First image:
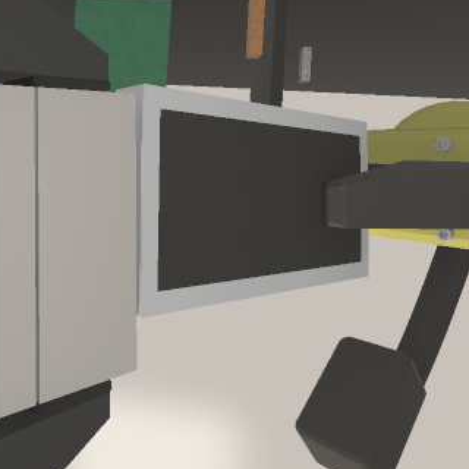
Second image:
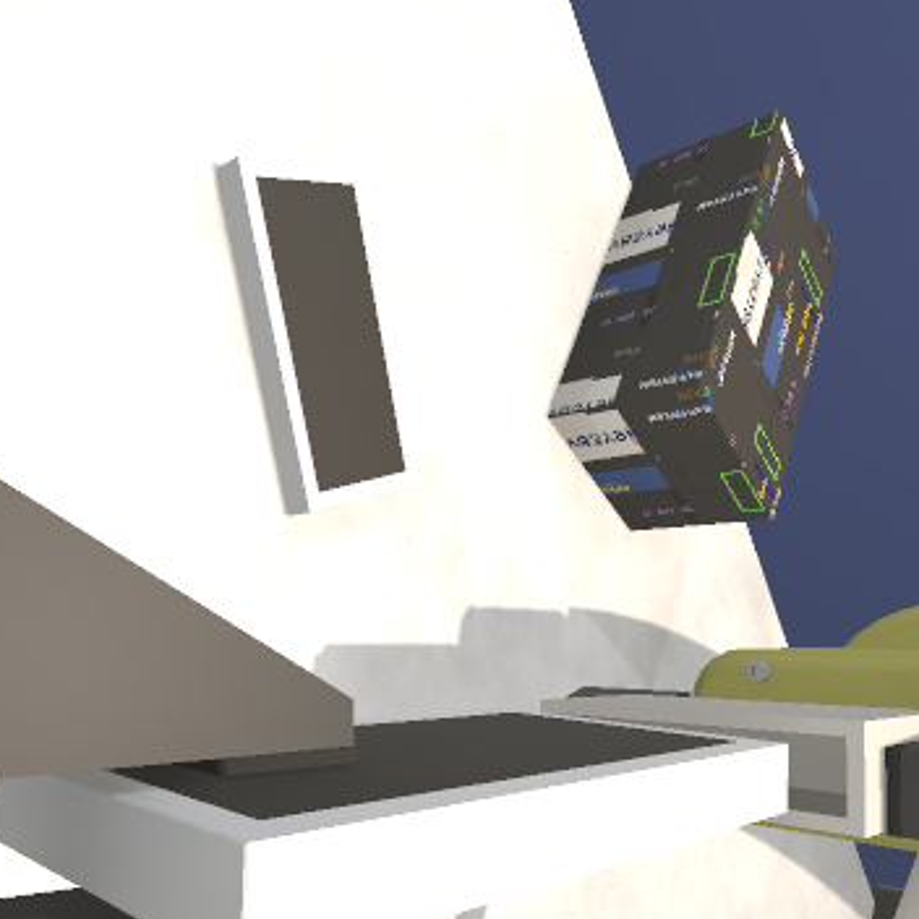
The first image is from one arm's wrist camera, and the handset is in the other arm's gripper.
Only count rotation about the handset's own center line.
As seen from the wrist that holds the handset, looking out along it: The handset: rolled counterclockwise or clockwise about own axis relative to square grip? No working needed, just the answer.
clockwise
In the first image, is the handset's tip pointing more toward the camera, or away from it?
toward
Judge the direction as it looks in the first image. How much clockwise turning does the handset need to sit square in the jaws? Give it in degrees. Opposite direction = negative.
3
